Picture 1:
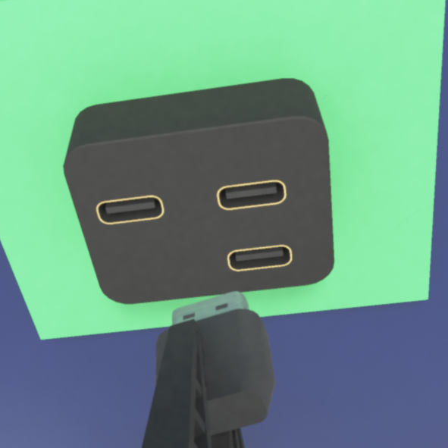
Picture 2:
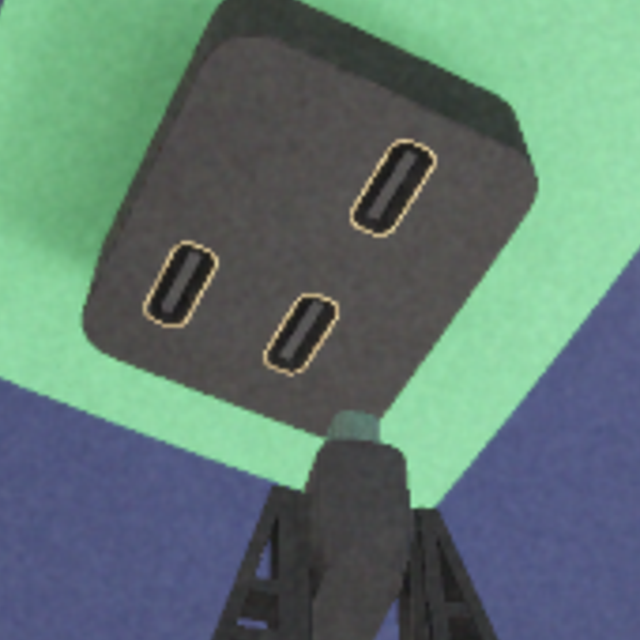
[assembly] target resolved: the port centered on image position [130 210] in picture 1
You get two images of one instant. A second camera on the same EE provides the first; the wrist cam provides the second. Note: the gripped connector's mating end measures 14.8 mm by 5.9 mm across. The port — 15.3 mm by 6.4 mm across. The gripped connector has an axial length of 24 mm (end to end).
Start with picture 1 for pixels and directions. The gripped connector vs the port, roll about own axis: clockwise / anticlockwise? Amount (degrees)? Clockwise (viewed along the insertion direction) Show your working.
Across its tip, its midline runs from (174, 319) to (246, 298)
Matched to the port, that would run from (172, 314) to (248, 304)
So it's rolled about 13° anticlockwise
=> 13° anticlockwise
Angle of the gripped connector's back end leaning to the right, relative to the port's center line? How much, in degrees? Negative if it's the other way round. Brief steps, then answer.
Tip at (209, 309)
20 mm back along its center line: (215, 395)
If it were straight, that would be at (213, 398)
The difference has a component of 1.9 px to the right
At about 5.93 px/mm, that's 1.9 / 5.93 = 0.3 mm
Its back end leans asin(0.3 / 20) = 1° that way, so its tip points to the left
=> 1
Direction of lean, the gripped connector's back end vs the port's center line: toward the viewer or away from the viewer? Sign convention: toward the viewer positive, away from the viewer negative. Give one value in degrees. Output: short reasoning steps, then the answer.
Tip at (209, 309)
20 mm back along its center line: (215, 395)
If it were straight, that would be at (213, 398)
The difference has a component of 2.4 px toward the viewer
At about 3.74 px/mm, that's 2.4 / 3.74 = 0.6 mm
Its back end leans asin(0.6 / 20) = 2° that way, so its tip points away from the viewer
=> 2
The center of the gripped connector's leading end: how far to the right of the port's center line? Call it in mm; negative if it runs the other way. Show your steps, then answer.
Tip at (209, 309), port at (130, 210)
Gap along the axis ≈ 35.5 mm
Pushed straight in, it lands at (205, 196)
Its miss has a component of 74.6 px to the right
Scale that way ≈ 4.2 px/mm
Offset = 74.6 / 4.2 = 17.8 mm
=> 17.8
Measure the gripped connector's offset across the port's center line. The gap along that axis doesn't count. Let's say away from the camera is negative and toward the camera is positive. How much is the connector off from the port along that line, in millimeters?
+4.8 mm
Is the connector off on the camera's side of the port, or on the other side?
the camera's side
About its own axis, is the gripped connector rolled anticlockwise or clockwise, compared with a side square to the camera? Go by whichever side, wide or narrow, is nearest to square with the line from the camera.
Anticlockwise
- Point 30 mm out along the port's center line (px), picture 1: (120, 302)
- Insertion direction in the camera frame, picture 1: [0.02, -0.56, 0.83]
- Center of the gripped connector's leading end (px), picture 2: (344, 452)
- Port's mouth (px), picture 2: (392, 188)
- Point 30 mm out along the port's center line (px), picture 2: (405, 317)
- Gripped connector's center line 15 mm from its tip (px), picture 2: (347, 546)
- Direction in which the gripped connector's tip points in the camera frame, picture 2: [0.00, -0.53, 0.85]
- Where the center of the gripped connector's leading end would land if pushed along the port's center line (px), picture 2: (340, 286)
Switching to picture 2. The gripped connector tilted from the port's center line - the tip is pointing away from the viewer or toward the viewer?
Toward
